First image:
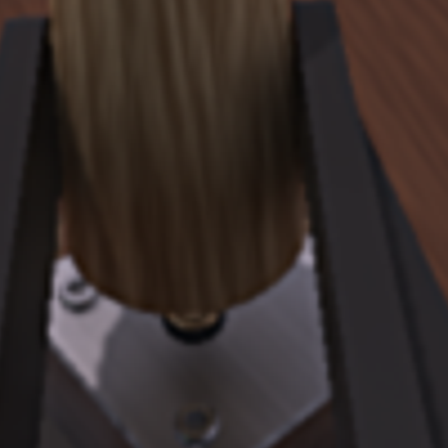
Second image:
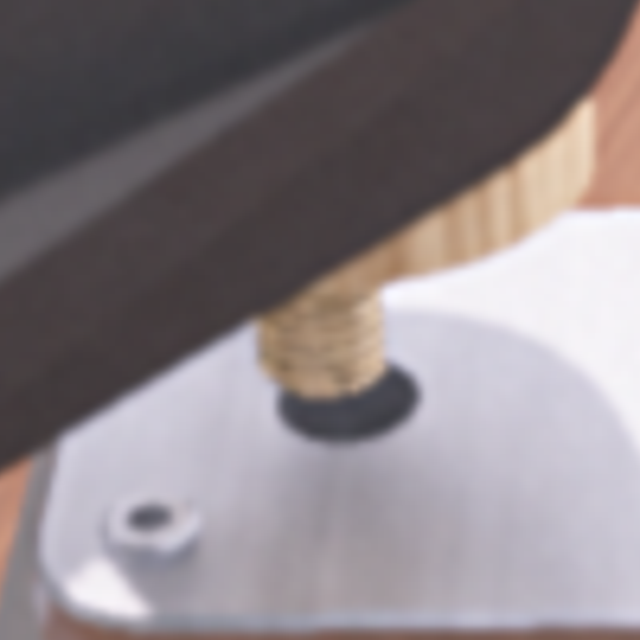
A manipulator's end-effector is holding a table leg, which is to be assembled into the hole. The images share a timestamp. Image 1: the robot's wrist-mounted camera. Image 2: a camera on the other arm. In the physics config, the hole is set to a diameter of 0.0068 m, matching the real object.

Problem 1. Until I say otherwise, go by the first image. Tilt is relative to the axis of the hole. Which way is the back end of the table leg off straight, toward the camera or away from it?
Away from the camera, by 6°.

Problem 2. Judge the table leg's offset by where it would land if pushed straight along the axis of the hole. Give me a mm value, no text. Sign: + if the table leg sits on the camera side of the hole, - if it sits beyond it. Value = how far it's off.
1.7

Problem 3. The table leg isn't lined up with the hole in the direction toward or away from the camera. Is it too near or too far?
Too near
